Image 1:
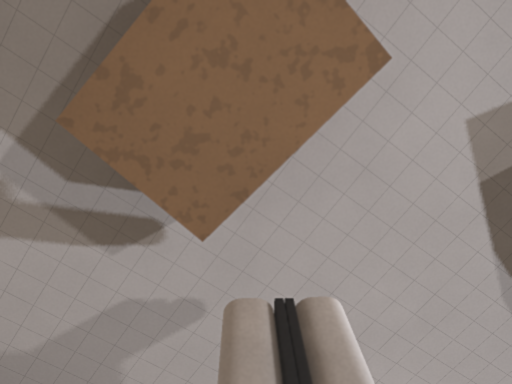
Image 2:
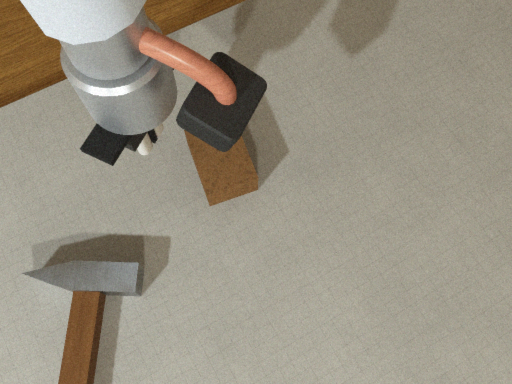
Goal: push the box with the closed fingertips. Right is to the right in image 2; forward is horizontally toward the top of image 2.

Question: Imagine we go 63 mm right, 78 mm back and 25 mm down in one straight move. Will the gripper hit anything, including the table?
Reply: Yes
